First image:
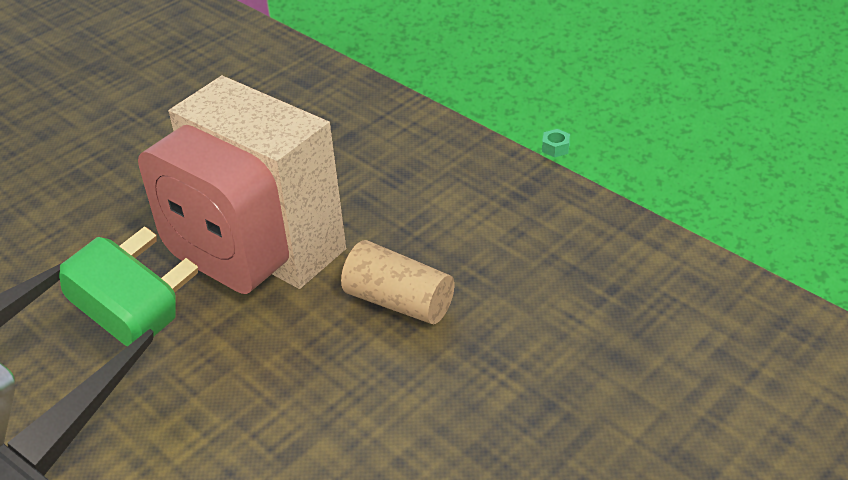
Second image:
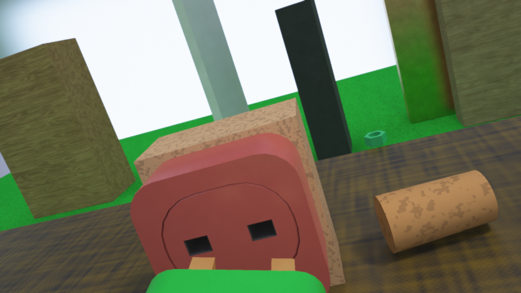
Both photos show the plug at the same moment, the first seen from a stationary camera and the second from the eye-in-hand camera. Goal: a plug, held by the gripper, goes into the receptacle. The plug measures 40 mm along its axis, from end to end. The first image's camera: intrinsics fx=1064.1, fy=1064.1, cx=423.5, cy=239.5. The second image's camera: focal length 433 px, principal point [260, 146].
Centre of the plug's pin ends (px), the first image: [172, 248]
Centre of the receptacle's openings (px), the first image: [194, 218]
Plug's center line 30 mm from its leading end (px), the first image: [114, 295]
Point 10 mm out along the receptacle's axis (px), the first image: [176, 231]
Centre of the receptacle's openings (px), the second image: [229, 238]
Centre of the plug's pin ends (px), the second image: [243, 263]
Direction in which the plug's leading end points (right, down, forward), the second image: [0.04, -0.31, 0.95]
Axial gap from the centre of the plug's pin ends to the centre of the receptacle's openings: 1.9 cm
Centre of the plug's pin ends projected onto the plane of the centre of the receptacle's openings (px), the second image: [250, 230]
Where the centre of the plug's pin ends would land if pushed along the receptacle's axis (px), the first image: [206, 222]
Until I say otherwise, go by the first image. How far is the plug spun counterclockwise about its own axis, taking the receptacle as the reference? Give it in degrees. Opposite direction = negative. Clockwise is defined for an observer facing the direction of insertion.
-17
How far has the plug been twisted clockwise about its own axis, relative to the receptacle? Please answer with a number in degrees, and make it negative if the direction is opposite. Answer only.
17
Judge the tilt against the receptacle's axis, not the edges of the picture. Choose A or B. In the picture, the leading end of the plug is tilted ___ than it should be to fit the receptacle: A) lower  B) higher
B
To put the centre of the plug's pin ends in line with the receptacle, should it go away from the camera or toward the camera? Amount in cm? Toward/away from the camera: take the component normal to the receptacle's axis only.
Away, 0.6 cm
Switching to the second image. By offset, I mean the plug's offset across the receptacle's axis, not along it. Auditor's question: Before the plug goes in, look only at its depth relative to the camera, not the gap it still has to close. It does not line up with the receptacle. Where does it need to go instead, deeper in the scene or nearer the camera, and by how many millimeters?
Deeper in the scene, 5 mm
